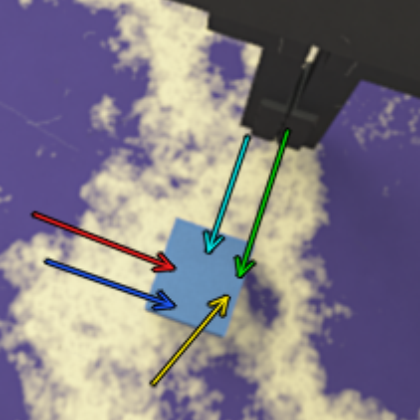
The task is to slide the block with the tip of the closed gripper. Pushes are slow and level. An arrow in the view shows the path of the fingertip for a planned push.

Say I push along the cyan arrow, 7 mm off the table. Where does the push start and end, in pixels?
From (247, 137) to (208, 250)

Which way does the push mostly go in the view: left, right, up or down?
down

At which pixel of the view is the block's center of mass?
(199, 278)

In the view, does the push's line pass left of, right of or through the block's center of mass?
Through it

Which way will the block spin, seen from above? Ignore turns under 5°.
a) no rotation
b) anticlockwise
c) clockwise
a
